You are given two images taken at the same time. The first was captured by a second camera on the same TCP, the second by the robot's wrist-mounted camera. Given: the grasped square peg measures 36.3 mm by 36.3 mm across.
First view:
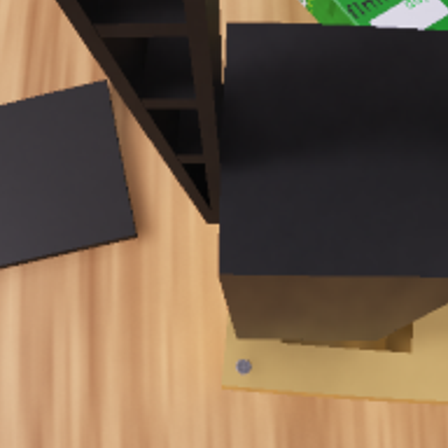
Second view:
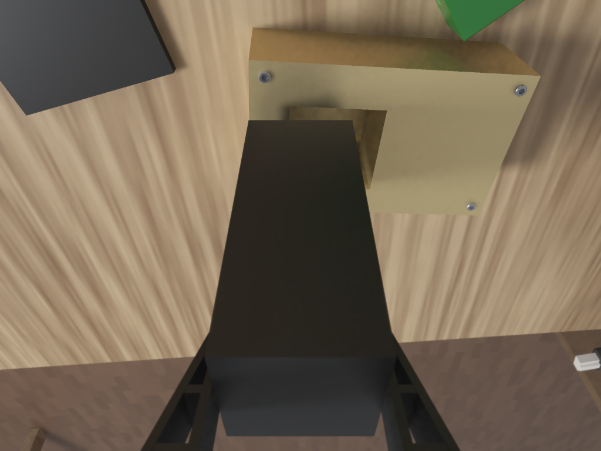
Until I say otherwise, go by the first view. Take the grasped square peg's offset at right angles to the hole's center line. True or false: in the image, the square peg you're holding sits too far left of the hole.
True
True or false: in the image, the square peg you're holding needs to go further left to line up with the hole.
False
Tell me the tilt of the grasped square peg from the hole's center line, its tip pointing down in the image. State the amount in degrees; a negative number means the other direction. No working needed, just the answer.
-0.8
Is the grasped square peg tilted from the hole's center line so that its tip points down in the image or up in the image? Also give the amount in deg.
0.8 degrees up
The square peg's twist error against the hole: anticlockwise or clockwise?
The twist error is anticlockwise.
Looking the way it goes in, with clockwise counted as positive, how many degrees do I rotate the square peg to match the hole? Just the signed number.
+4.1
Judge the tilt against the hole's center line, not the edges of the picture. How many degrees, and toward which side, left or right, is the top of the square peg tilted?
2.5 degrees, left
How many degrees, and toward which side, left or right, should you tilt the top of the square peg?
2.5 degrees, right
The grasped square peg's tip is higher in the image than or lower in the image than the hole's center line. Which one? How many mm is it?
1 mm higher
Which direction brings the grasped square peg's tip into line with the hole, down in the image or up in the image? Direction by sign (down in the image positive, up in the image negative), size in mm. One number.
1
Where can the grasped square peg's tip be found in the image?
(307, 270)
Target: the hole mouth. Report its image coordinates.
(351, 283)
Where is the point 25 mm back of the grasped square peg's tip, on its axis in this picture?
(315, 250)
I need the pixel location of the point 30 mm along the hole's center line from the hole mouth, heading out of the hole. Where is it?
(373, 259)
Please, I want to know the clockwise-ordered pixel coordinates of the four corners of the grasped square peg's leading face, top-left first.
(239, 202), (374, 205), (377, 340), (236, 339)
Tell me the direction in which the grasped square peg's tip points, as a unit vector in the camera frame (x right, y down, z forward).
[-0.01, 0.23, 0.97]
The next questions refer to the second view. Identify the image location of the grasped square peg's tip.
(300, 163)
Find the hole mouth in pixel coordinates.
(332, 151)
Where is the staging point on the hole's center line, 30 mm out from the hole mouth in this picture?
(341, 196)
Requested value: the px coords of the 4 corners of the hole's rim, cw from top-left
(289, 105), (387, 110), (369, 189), (285, 186)
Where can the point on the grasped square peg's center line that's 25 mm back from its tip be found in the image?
(300, 205)
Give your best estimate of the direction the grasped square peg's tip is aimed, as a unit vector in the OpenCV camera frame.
[0.00, -0.67, 0.74]
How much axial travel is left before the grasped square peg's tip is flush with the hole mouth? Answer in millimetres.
10 mm
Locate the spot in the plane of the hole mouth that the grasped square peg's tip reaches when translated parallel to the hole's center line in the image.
(299, 149)
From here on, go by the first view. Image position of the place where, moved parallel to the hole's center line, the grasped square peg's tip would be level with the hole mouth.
(303, 278)
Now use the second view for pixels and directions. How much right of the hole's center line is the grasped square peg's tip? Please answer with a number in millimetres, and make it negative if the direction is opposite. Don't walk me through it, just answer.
-13
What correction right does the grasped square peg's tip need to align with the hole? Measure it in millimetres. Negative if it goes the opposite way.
13
